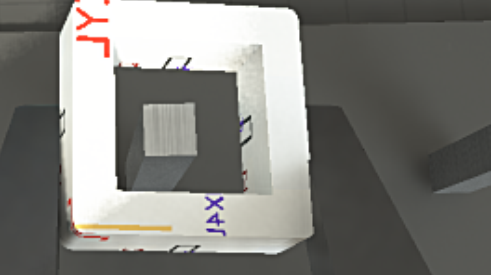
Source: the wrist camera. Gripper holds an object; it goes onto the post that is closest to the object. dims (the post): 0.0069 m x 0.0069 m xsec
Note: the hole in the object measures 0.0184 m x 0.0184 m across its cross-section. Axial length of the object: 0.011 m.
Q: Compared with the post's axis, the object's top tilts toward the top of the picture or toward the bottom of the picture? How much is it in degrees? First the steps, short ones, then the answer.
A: Leading end at [170, 138]
10 mm back along its center line: [189, 116]
If it were straight, that would be at [176, 125]
The difference has a component of 8.7 px toward the top of the picture
At about 8.43 px/mm, that's 8.7 / 8.43 = 1.0 mm
Its top leans asin(1.0 / 10) = 6° that way, so its leading end points toward the bottom of the picture
Final answer: up, 6°
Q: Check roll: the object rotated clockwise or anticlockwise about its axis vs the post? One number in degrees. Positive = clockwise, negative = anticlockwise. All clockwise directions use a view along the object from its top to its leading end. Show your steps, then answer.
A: Across its leading end, its midline runs from [59, 134] to [277, 142]
Matched to the post, that would run from [59, 137] to [277, 139]
So it's rolled about 2° clockwise
Final answer: 2
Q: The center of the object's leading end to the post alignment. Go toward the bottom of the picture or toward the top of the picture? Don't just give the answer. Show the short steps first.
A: Leading end at [170, 138], post at [169, 129]
Gap along the axis ≈ 8.0 mm
Pushed straight on, it lands at [165, 147]
Its miss has a component of 18.1 px toward the bottom of the picture
Scale that way ≈ 7.53 px/mm
Offset = 18.1 / 7.53 = 2.4 mm
Final answer: up
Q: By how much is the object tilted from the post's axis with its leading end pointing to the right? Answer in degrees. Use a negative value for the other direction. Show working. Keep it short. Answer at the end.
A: Leading end at [170, 138]
10 mm back along its center line: [189, 116]
If it were straight, that would be at [176, 125]
The difference has a component of 13.5 px to the right
At about 8.48 px/mm, that's 13.5 / 8.48 = 1.6 mm
Its top leans asin(1.6 / 10) = 9° that way, so its leading end points to the left
Final answer: -9
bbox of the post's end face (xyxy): [142, 103, 196, 156]
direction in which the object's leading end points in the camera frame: [-0.17, 0.38, 0.91]
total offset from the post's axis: 2.5 mm
